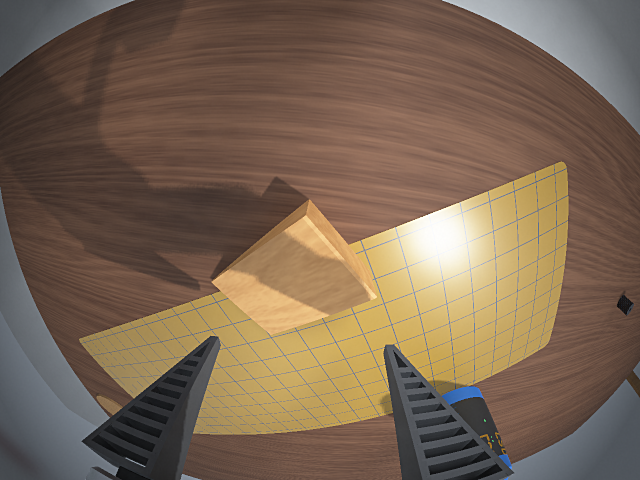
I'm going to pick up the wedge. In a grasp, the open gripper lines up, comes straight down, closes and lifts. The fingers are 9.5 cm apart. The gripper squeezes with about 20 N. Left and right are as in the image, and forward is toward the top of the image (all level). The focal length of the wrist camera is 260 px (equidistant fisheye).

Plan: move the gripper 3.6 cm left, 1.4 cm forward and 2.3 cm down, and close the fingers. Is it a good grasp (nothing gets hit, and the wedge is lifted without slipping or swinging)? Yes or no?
No

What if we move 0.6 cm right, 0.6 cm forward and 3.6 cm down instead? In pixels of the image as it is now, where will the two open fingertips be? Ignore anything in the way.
(242, 297) and (384, 302)

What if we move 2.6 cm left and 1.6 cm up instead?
(171, 354) and (339, 372)

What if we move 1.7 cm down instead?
(227, 322) and (379, 329)

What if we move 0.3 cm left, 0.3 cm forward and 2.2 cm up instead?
(200, 364) and (386, 376)

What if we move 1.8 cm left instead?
(192, 337) and (352, 350)

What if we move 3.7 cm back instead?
(232, 377) and (375, 384)
